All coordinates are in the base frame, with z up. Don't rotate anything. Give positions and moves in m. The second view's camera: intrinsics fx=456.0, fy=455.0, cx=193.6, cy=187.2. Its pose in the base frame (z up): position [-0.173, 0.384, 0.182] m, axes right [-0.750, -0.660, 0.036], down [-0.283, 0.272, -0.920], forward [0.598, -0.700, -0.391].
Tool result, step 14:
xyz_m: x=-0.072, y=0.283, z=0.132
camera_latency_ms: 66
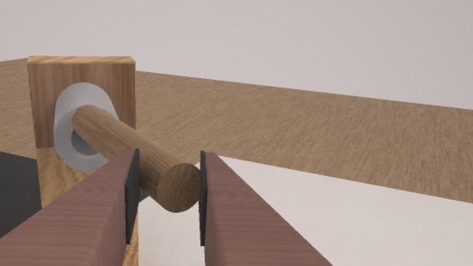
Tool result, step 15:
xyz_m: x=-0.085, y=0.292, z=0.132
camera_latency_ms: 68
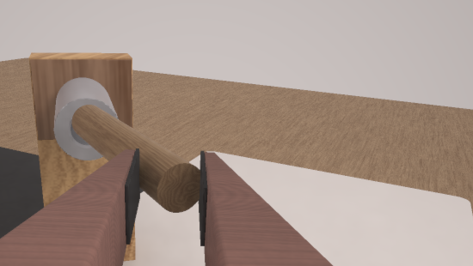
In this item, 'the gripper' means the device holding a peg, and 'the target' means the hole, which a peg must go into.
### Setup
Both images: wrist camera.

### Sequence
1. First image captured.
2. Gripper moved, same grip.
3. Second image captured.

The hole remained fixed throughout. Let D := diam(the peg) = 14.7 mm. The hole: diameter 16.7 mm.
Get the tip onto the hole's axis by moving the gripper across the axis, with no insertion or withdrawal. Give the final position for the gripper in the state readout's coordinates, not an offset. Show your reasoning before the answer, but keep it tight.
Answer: Now at x=-0.085, y=0.292, z=0.132
Move by x=0.000, y=0.000, z=-0.013
x: -0.085 + 0.000 = -0.085
y: 0.292 + 0.000 = 0.292
z: 0.132 - 0.013 = 0.119
=> x=-0.085, y=0.292, z=0.119
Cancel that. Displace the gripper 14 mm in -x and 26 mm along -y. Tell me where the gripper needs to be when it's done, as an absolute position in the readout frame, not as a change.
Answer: x=-0.099, y=0.266, z=0.132
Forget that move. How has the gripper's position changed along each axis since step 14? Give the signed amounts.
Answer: x=-0.013, y=0.009, z=0.000
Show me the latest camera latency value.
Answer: 68 ms
